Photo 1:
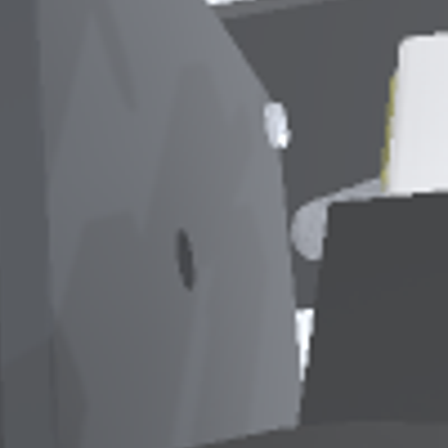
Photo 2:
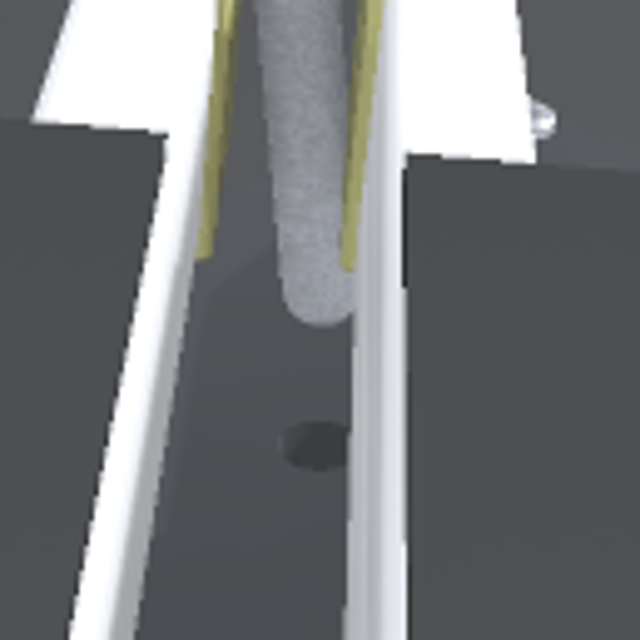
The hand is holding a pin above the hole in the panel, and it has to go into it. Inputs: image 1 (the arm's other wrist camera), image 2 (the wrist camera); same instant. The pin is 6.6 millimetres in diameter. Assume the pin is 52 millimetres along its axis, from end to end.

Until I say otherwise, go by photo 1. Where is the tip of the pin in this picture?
(293, 240)
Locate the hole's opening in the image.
(185, 259)
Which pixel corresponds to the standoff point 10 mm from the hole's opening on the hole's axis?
(273, 245)
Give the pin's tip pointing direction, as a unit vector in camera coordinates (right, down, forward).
[-0.94, 0.34, 0.09]
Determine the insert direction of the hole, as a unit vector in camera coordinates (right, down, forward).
[-0.98, 0.17, 0.13]
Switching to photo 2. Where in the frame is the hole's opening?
(318, 445)
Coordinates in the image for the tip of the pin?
(325, 321)
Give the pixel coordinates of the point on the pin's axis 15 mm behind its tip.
(310, 152)
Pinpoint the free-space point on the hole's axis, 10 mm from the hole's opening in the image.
(324, 345)
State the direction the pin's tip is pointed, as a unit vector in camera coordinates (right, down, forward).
[0.06, 0.96, 0.26]
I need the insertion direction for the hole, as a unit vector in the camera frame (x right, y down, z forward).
[-0.08, 0.92, 0.38]
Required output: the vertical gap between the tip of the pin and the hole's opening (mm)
12.3
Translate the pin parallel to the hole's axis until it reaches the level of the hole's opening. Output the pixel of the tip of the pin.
(318, 444)
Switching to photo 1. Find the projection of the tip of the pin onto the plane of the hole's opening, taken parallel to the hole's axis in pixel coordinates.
(185, 258)
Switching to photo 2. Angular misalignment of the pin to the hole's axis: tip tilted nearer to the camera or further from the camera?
Nearer
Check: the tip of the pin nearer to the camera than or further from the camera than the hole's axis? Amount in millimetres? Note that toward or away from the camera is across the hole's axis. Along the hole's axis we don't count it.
0.2 mm further
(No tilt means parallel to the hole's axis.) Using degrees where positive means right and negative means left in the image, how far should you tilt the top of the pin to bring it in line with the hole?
7.6°
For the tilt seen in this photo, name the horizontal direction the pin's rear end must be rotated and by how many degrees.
Right, 7.6°
